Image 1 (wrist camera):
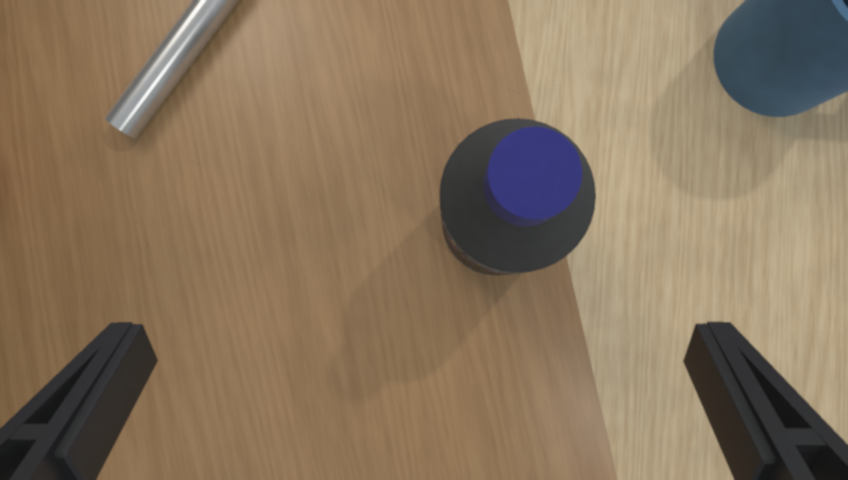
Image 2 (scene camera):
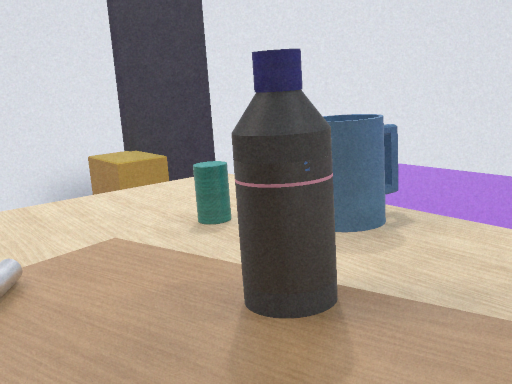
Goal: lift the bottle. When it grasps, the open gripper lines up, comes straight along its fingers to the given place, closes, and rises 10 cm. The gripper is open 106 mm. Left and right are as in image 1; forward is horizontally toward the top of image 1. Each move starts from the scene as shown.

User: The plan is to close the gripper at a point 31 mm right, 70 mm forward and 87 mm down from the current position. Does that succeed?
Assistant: Yes.

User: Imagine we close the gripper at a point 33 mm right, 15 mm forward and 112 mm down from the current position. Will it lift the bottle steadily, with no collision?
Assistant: No

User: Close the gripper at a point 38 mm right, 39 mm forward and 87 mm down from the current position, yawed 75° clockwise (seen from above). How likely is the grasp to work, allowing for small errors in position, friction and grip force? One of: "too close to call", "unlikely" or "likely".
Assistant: likely
